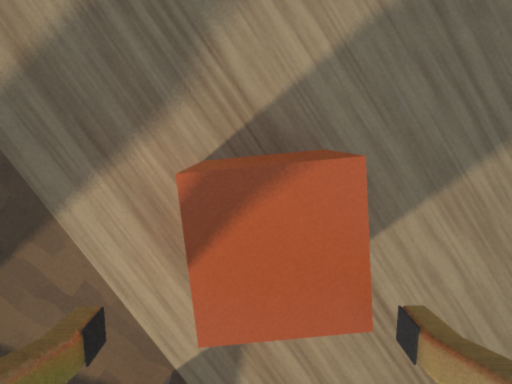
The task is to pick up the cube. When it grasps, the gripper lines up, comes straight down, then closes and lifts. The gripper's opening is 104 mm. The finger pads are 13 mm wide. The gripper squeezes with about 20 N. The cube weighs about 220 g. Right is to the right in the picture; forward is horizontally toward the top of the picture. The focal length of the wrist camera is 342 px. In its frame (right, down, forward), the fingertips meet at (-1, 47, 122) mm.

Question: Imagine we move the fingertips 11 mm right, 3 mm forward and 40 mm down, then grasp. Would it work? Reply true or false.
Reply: true

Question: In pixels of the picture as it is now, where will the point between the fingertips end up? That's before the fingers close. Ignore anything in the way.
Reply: (276, 272)

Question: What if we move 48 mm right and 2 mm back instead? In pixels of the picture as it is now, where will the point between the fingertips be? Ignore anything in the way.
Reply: (385, 326)

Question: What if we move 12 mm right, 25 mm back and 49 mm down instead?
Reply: (275, 317)

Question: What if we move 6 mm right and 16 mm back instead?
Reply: (269, 363)
